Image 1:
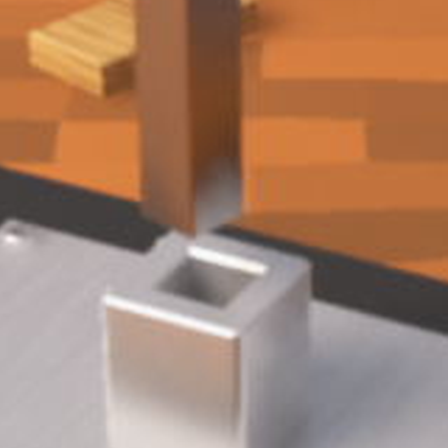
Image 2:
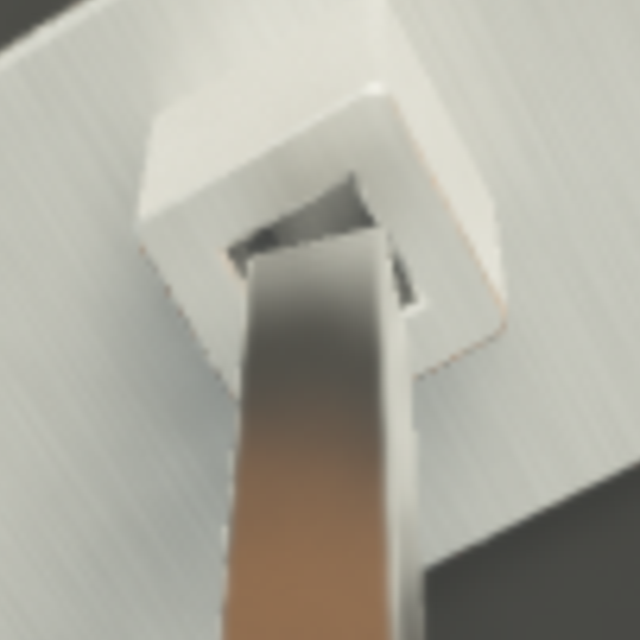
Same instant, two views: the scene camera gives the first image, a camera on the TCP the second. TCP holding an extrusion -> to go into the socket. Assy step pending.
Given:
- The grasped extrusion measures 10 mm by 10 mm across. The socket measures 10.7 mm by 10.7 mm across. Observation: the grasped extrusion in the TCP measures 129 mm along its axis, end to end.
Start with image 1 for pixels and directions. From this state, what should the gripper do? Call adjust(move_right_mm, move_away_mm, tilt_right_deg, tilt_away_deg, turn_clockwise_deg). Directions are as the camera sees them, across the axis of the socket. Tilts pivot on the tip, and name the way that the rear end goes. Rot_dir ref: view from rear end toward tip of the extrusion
adjust(1.7, 0.5, 0, 0, -17)
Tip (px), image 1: x=192, y=213
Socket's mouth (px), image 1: x=207, y=278
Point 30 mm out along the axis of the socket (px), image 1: x=202, y=79
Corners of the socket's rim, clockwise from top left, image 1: x=152, y=287, x=191, y=250, x=260, y=268, x=223, y=306
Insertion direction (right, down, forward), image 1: [-0.01, 0.86, 0.52]
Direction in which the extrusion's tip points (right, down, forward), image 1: [-0.01, 0.86, 0.52]
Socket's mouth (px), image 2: x=322, y=278
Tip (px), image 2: x=328, y=308
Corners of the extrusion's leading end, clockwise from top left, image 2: x=244, y=257, x=384, y=225, x=410, y=358, x=275, y=388
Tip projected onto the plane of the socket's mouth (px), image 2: x=328, y=255
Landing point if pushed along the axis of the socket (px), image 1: x=194, y=280
